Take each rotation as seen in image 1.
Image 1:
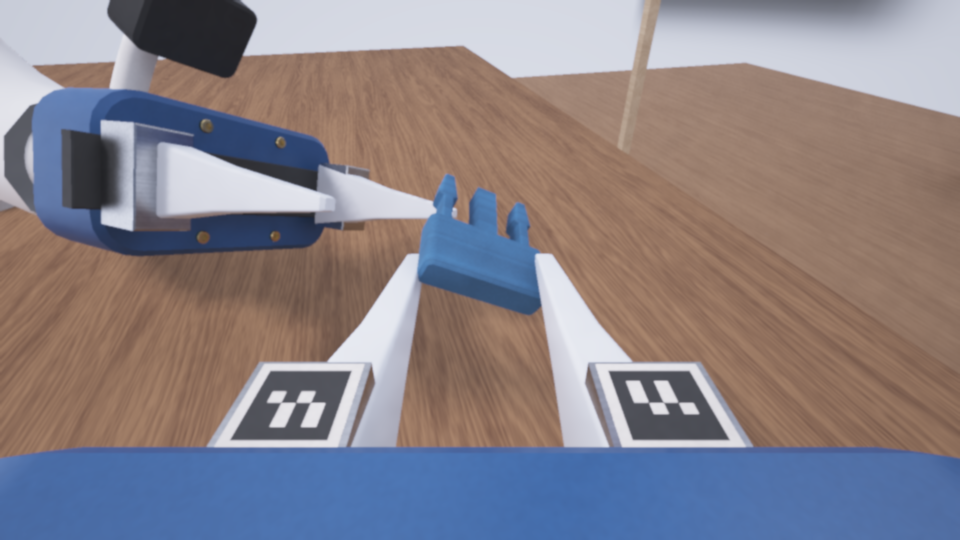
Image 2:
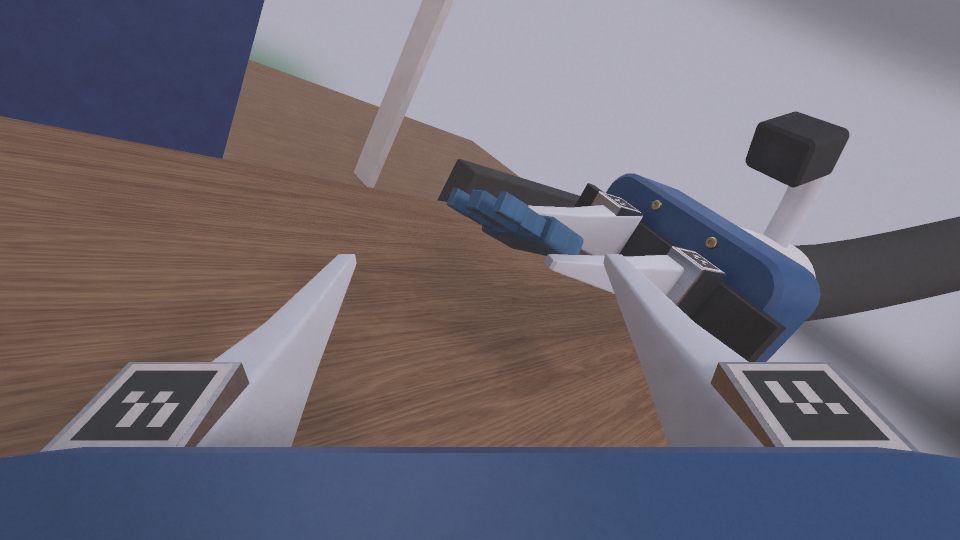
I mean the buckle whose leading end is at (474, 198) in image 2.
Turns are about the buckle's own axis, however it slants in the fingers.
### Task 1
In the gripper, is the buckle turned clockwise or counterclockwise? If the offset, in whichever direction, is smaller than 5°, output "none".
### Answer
Clockwise
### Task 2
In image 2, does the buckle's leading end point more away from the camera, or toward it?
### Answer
Toward
